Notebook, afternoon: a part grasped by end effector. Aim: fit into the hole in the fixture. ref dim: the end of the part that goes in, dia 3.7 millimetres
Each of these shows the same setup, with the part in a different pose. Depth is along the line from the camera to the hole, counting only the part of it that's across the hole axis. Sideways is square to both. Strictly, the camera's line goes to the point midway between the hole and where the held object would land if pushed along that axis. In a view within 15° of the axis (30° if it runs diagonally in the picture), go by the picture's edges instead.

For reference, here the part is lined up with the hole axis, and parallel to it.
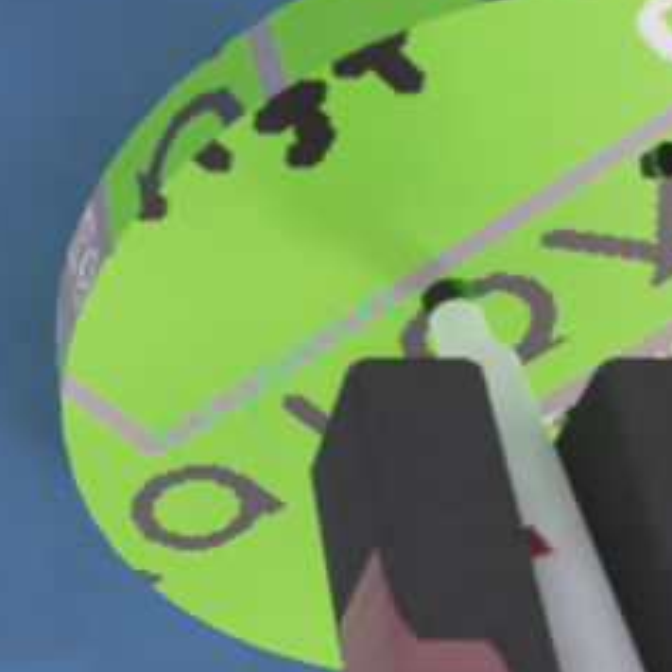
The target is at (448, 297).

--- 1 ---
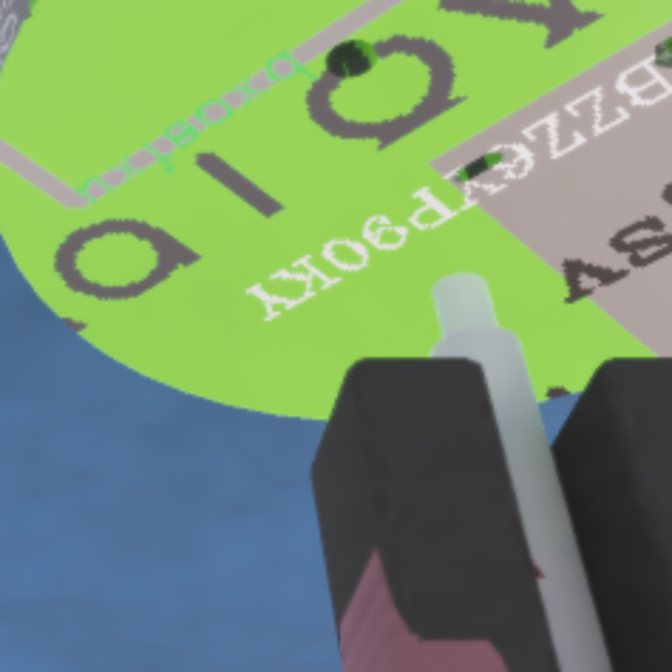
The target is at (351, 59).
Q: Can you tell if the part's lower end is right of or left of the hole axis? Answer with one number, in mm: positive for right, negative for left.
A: +2.7
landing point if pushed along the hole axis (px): (406, 116)

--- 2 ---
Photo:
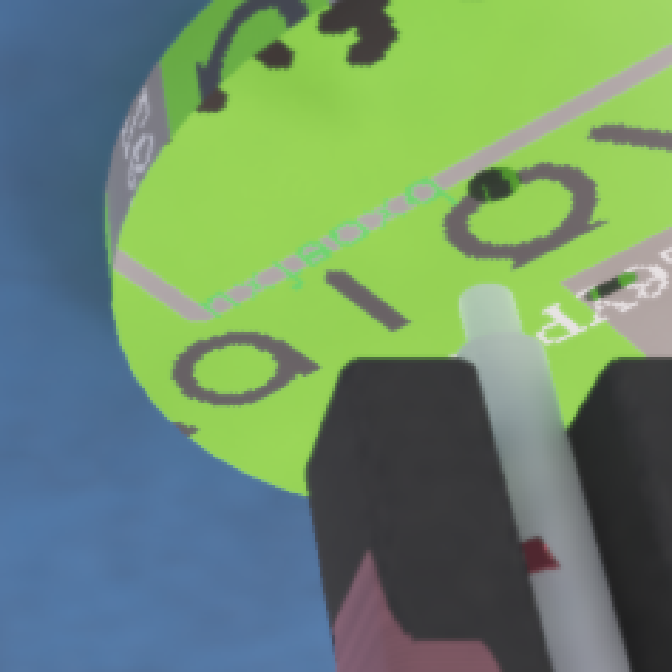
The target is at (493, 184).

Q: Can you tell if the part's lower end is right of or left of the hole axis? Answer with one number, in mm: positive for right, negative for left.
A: -2.9
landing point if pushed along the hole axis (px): (455, 200)

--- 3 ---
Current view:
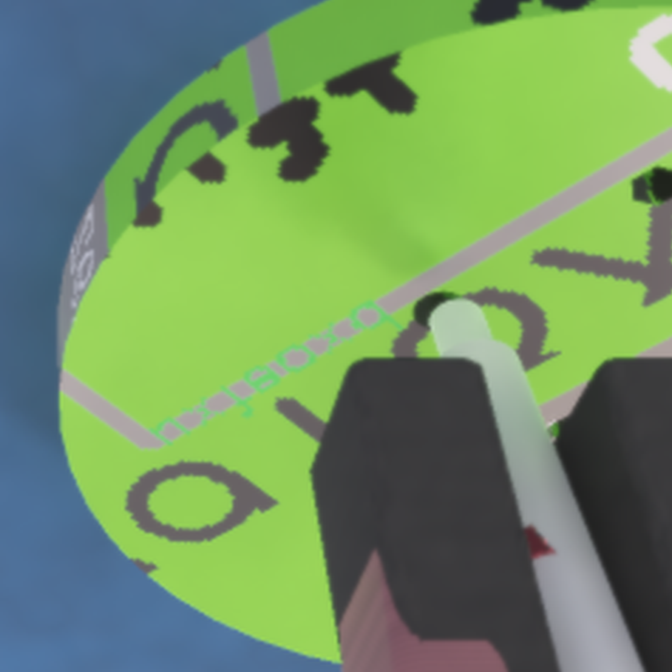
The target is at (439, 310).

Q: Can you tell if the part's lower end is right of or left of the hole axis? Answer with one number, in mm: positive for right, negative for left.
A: +0.9
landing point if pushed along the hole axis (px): (447, 289)

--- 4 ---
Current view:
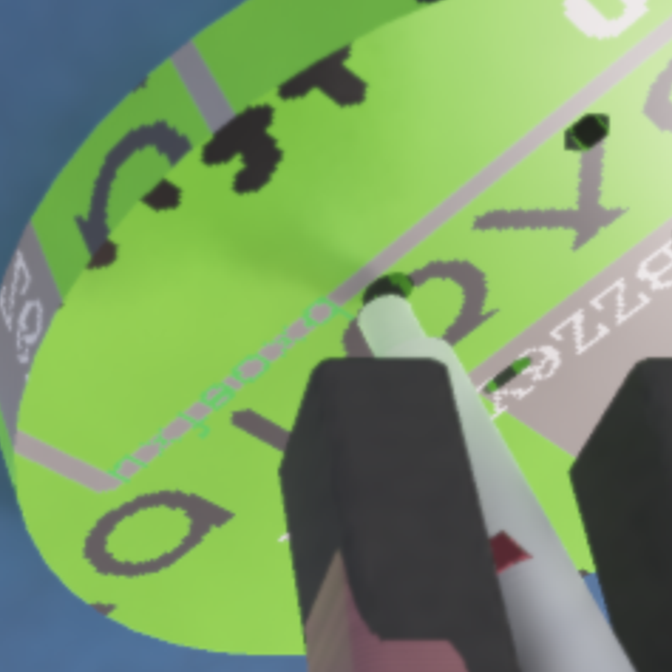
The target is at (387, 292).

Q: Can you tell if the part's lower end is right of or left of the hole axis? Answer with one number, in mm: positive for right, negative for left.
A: -1.0
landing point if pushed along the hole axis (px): (373, 297)

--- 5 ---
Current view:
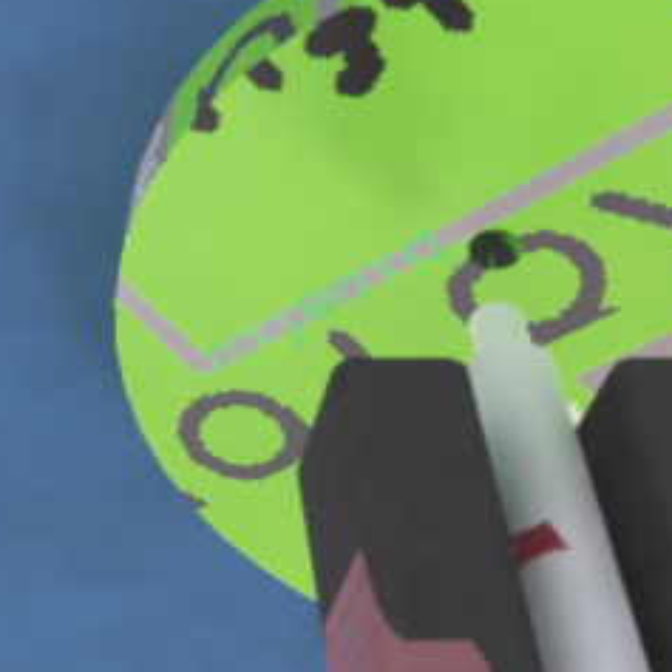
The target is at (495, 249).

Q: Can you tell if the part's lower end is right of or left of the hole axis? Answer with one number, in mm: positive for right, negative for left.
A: -0.5
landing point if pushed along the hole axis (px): (489, 266)

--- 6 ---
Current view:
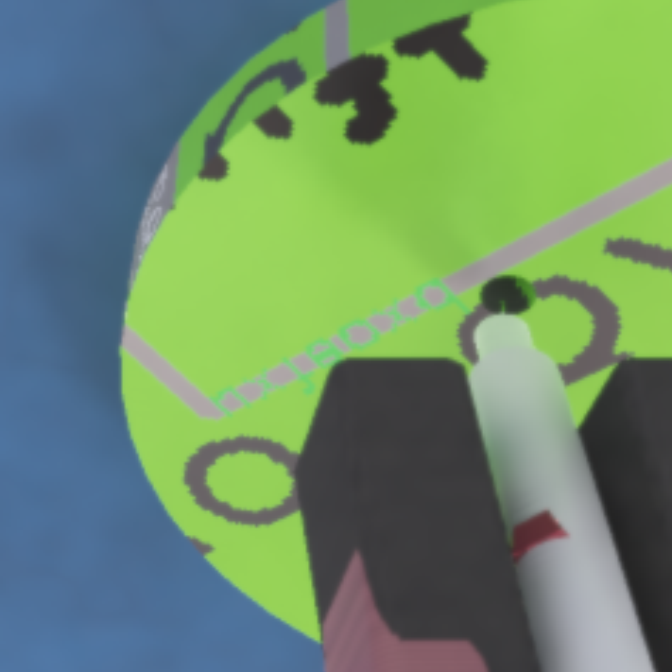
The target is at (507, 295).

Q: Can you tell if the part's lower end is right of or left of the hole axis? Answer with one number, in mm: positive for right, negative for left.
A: -0.8
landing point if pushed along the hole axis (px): (497, 304)

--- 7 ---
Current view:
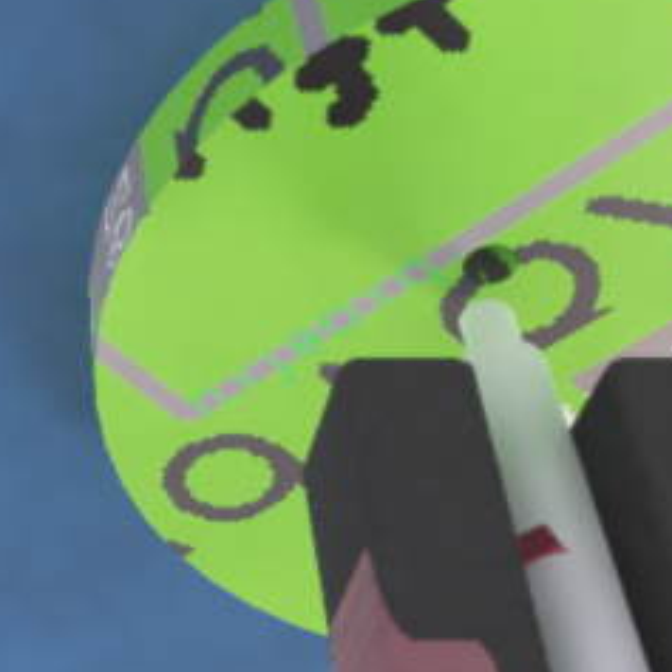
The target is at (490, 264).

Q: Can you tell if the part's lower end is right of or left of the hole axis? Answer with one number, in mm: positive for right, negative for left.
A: -1.4
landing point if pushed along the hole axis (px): (479, 299)
